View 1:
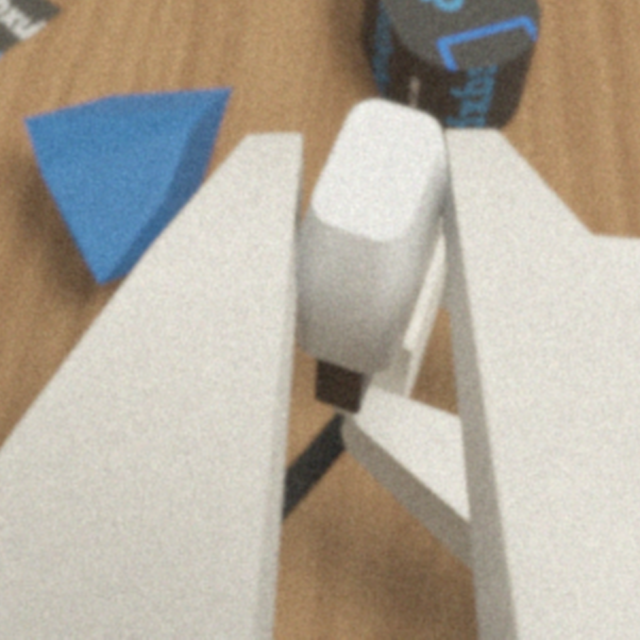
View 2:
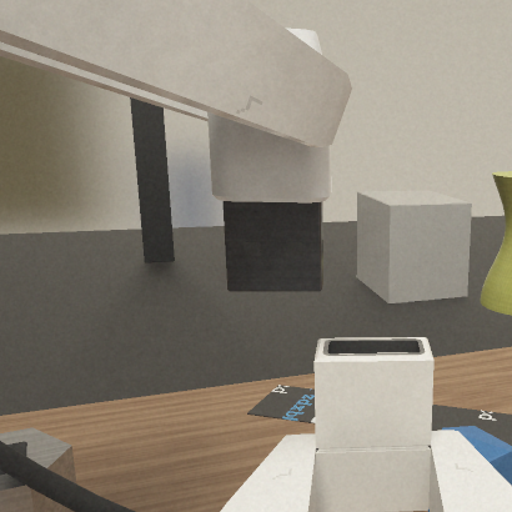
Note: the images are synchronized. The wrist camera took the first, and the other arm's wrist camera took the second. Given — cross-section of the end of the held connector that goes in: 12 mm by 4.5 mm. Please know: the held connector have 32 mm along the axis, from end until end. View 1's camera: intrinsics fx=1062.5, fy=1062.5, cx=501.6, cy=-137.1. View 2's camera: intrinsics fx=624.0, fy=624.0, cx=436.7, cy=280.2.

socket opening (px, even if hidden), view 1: (400, 268)
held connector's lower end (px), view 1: (359, 346)
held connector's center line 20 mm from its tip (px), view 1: (370, 244)
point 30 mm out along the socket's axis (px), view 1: (424, 111)
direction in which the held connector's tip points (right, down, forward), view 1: [-0.14, 0.73, 0.67]
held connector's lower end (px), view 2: (277, 287)
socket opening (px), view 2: (374, 347)
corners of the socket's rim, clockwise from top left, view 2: (329, 341), (417, 340), (420, 353), (327, 354)
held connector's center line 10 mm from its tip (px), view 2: (274, 212)
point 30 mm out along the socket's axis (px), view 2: (376, 124)
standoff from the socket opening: 8 mm
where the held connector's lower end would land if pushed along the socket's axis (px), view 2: (279, 347)
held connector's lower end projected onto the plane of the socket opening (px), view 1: (355, 382)

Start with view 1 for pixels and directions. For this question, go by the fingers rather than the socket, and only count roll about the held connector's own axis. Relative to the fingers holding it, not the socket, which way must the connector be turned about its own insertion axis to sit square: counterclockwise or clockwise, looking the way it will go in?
Counterclockwise

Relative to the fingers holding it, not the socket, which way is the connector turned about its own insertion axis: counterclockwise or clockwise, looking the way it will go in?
Clockwise

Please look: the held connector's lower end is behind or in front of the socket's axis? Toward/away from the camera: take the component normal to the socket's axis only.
in front

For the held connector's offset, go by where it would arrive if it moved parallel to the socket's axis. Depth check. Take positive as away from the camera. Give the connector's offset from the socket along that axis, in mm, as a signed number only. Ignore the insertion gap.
-13

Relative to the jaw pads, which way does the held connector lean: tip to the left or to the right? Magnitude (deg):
1.8° left

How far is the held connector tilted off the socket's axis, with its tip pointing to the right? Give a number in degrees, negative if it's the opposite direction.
0.0
